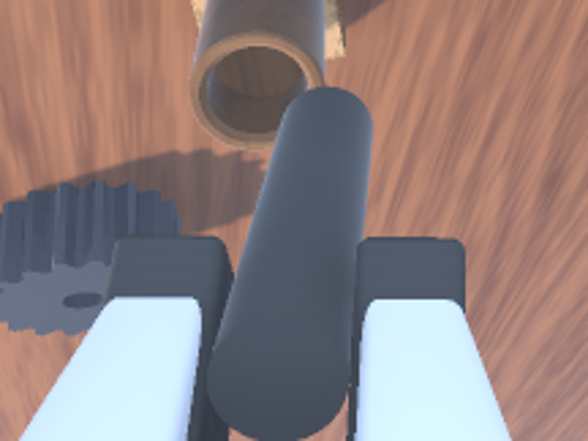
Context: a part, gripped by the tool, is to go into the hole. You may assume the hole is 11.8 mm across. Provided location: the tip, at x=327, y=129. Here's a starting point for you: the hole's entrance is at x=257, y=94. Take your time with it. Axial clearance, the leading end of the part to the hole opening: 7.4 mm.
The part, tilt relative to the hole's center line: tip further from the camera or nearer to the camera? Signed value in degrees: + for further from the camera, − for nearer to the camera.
8
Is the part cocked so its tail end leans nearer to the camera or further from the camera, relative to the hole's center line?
nearer
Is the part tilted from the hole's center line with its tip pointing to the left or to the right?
right
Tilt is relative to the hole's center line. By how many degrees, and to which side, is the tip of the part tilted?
6° to the right
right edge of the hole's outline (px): x=307, y=94
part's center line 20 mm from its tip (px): x=310, y=217
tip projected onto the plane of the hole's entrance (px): x=326, y=95
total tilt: 10°
